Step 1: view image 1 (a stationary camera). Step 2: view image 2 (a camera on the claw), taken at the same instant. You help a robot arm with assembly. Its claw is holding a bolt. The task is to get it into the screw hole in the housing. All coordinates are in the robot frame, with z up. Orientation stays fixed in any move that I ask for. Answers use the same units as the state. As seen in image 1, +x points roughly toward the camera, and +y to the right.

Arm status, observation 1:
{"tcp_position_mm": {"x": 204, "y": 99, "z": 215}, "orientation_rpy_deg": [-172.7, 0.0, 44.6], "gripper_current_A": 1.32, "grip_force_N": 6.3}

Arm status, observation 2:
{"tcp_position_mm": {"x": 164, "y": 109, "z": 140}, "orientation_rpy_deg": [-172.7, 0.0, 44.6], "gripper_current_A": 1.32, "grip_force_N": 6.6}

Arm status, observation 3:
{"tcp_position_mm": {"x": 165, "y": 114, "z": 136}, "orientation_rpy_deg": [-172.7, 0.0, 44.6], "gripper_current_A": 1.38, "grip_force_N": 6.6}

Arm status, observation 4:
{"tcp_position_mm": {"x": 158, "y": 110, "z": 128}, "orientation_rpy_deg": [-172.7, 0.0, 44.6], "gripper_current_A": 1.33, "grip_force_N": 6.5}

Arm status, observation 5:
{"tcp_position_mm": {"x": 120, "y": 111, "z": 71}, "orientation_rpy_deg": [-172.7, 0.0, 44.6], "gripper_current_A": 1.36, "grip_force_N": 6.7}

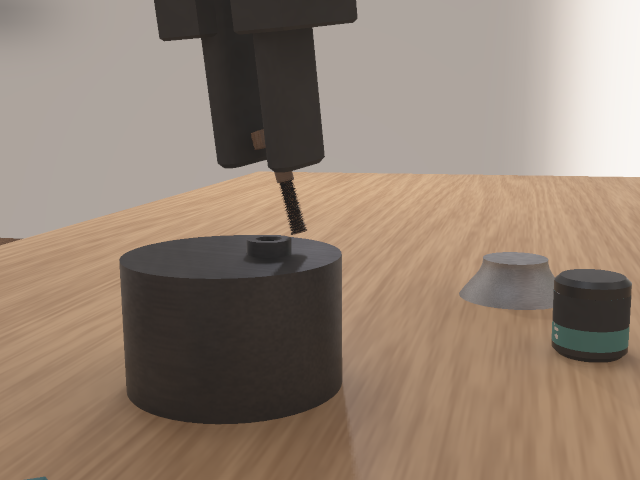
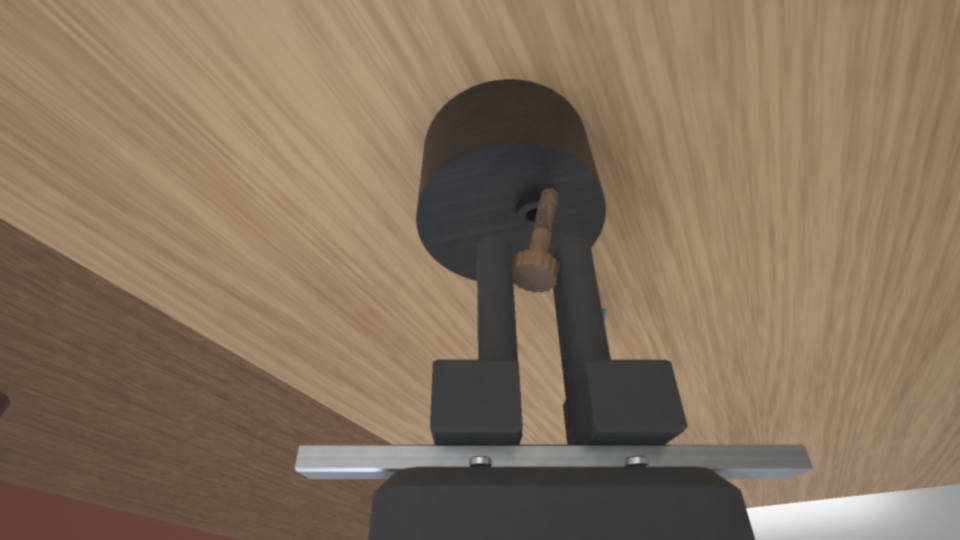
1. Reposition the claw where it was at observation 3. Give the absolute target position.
{"x": 165, "y": 114, "z": 136}
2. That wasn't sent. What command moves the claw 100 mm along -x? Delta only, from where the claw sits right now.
{"x": -100, "y": 0, "z": 0}
